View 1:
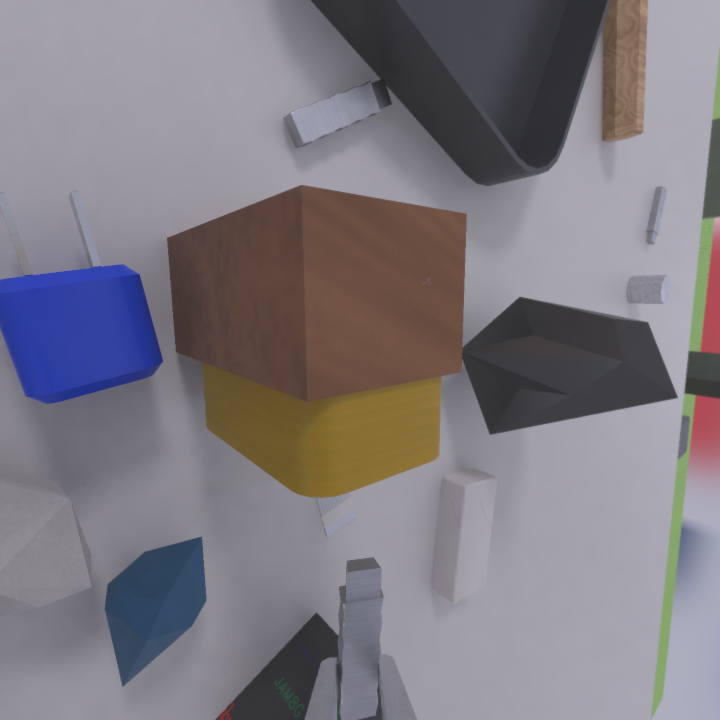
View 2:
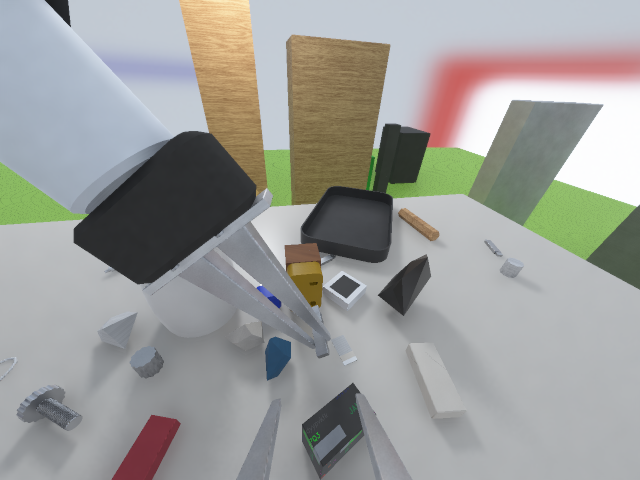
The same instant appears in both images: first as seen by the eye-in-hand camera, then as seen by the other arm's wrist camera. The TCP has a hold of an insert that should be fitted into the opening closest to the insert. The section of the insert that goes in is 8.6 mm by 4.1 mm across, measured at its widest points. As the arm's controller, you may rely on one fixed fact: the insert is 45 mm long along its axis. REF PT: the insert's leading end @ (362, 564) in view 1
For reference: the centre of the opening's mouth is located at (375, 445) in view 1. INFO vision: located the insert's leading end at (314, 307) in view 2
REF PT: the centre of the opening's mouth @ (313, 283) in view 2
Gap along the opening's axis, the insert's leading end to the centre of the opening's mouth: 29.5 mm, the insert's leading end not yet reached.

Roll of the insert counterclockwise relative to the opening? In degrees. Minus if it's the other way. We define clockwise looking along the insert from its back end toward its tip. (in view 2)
25.0
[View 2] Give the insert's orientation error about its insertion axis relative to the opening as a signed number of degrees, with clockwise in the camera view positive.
-25.0°
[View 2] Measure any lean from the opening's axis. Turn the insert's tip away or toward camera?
away
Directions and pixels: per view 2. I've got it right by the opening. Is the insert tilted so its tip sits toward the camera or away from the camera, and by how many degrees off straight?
Tip toward the camera, 4.5°
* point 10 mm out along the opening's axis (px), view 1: (375, 485)
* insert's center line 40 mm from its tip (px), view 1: (356, 695)
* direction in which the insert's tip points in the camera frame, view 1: [0.03, -0.97, -0.23]
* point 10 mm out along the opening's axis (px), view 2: (315, 290)
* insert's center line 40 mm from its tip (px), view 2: (322, 350)
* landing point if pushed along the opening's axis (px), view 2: (310, 284)
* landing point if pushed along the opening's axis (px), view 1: (361, 447)
